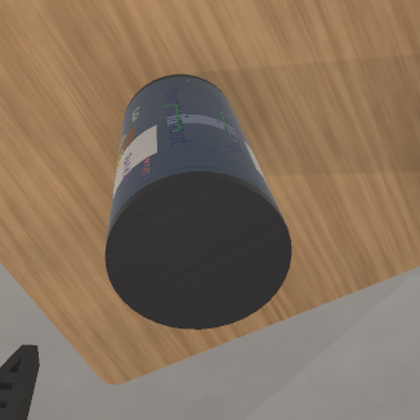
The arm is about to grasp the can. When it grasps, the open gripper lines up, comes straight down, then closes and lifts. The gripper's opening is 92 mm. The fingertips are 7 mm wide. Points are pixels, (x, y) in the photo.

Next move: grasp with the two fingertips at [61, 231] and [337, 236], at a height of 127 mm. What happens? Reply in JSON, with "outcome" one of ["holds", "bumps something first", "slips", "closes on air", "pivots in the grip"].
{"outcome": "closes on air"}
